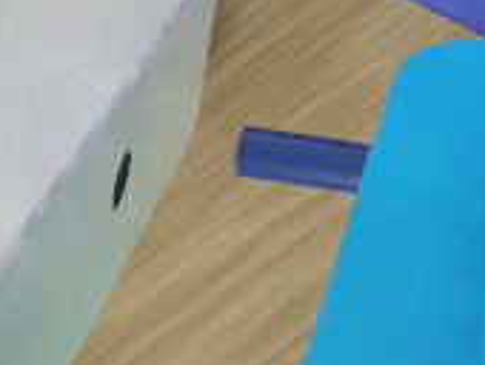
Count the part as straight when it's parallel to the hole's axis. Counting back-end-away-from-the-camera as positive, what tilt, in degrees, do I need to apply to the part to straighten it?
6 degrees
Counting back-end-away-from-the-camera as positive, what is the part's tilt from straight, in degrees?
-6 degrees
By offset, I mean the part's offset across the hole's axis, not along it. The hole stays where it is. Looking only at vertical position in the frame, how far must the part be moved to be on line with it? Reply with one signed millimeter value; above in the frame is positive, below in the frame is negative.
-4 mm
